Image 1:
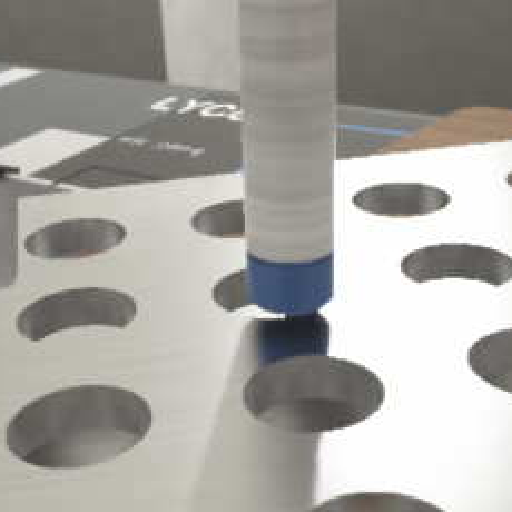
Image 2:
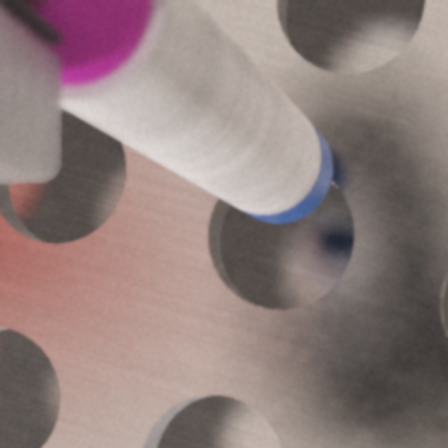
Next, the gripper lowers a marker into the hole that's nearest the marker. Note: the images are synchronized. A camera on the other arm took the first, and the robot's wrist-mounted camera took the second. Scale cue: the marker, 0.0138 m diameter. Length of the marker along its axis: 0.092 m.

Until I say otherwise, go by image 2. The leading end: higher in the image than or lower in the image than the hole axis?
higher
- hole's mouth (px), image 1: (271, 289)
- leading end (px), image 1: (290, 298)
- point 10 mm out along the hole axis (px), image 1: (267, 234)
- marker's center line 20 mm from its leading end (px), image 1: (289, 178)
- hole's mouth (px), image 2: (280, 235)
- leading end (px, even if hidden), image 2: (281, 170)
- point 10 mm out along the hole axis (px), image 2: (266, 225)
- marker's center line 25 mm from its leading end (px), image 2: (233, 132)
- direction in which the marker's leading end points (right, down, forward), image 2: [0.19, 0.00, 0.98]
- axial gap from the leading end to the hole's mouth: 2.1 mm
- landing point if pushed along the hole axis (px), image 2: (284, 173)
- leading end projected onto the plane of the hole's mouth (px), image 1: (291, 310)
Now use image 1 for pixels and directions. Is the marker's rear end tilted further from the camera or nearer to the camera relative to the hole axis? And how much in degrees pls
1° further
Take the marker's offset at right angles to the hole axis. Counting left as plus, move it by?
3.1 mm
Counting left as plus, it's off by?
-3.1 mm
